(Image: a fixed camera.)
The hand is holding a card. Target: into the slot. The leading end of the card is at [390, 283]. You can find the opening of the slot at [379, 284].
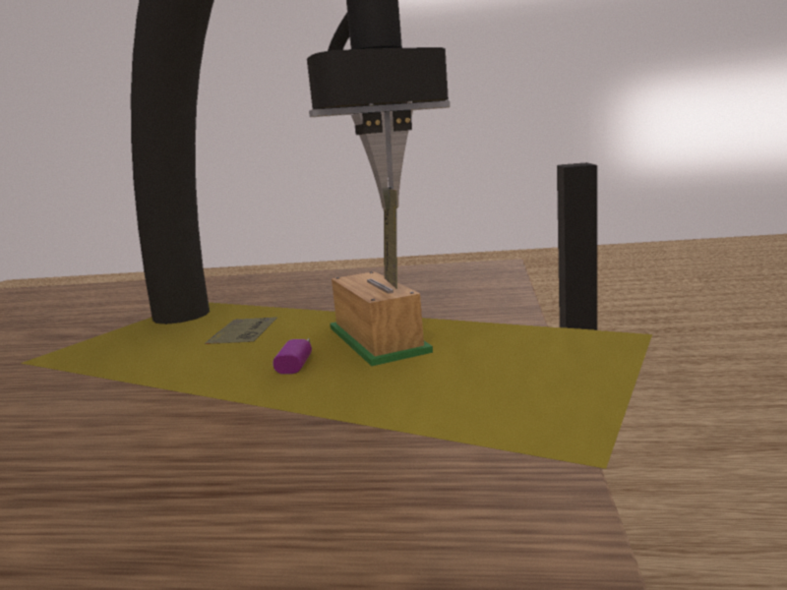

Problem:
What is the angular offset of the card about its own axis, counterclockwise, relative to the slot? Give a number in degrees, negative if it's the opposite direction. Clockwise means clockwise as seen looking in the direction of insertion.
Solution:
-9
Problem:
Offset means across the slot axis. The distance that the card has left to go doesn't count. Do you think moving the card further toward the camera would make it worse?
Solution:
Yes
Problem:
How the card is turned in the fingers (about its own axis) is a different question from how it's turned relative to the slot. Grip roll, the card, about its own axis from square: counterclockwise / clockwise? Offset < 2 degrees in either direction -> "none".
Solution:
Clockwise
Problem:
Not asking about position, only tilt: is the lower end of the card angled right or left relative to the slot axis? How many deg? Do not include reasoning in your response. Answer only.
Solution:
5 degrees left
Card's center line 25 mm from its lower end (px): [390, 256]
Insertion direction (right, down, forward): [0.09, 0.97, 0.25]
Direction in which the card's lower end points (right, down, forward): [0.01, 0.98, 0.21]
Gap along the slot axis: 4.2 mm
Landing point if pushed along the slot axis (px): [390, 288]
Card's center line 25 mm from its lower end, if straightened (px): [387, 257]
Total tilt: 5 degrees
